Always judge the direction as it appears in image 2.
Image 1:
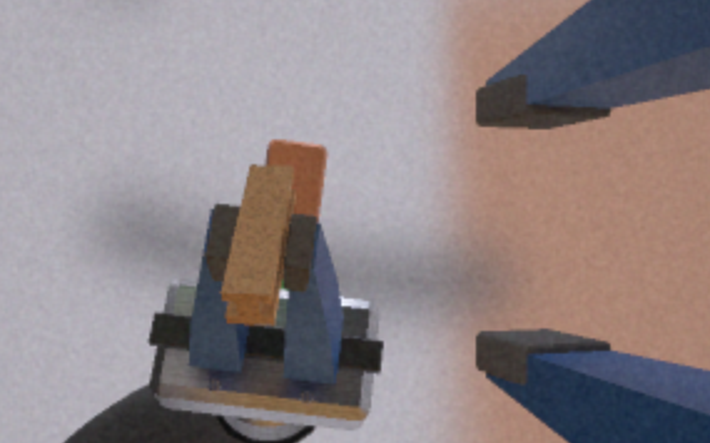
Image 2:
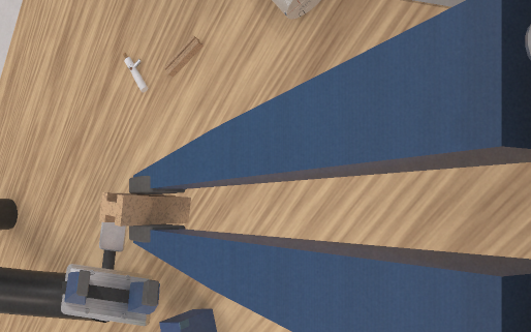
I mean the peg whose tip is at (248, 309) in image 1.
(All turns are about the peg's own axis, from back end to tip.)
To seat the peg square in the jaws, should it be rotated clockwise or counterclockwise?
counterclockwise
